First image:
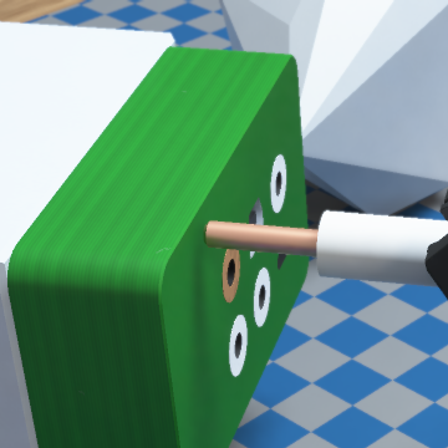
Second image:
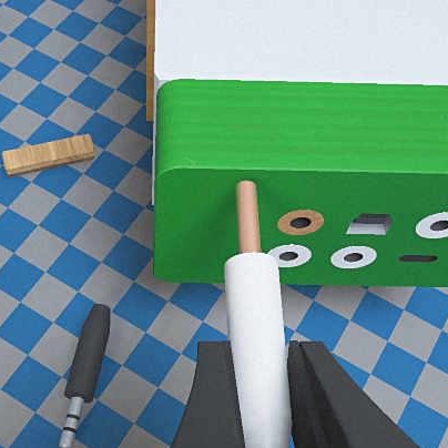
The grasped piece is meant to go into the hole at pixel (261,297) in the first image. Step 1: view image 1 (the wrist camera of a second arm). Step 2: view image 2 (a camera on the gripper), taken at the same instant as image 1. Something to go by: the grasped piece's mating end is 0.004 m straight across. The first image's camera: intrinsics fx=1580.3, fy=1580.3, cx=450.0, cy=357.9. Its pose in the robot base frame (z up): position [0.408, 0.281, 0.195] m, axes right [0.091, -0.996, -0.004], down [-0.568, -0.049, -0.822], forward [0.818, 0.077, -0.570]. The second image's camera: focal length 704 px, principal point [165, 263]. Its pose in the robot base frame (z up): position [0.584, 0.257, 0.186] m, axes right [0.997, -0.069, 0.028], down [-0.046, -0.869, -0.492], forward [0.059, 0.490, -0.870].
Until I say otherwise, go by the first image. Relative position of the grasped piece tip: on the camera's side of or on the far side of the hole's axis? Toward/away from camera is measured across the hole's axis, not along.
Camera's side
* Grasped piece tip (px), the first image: [205, 233]
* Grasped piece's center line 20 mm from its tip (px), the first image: [337, 245]
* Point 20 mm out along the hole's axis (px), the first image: [374, 307]
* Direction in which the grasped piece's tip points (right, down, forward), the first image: [-0.99, -0.09, 0.13]
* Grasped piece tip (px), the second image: [245, 184]
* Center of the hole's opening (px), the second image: [353, 257]
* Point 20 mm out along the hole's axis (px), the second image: [365, 336]
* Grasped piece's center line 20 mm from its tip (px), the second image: [251, 275]
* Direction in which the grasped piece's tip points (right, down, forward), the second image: [0.00, -0.87, 0.49]
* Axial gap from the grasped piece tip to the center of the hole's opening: 1 mm
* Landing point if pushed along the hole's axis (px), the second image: [245, 178]
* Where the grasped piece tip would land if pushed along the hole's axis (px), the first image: [196, 232]
